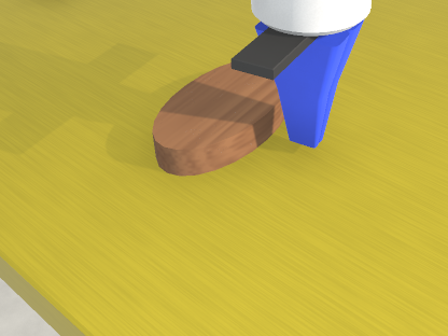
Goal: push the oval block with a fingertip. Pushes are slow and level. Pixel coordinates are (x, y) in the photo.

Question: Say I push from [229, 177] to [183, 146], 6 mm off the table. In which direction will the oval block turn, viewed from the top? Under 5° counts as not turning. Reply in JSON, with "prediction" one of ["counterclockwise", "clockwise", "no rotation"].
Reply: {"prediction": "clockwise"}
